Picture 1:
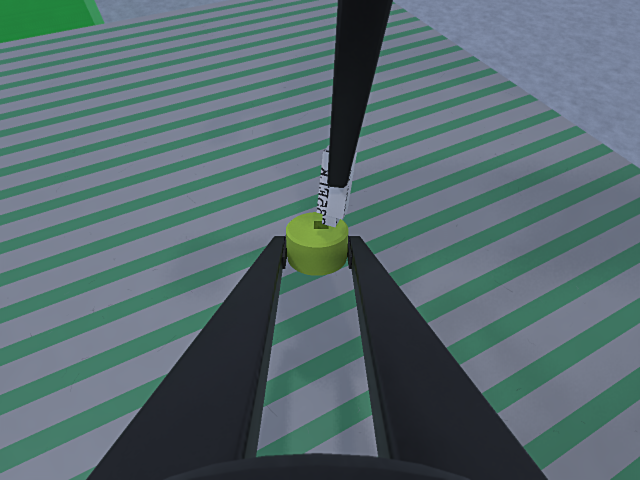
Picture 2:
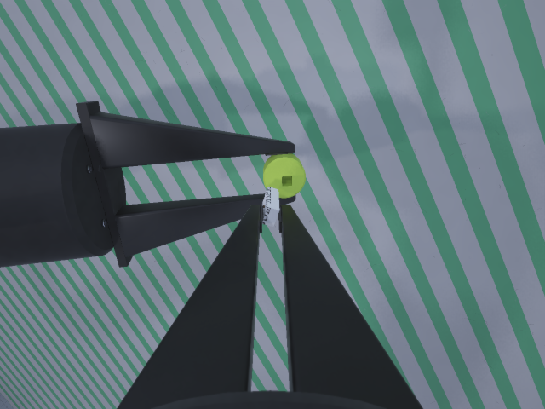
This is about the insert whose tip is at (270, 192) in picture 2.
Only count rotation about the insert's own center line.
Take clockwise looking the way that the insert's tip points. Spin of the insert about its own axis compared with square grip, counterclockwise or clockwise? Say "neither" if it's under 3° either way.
clockwise
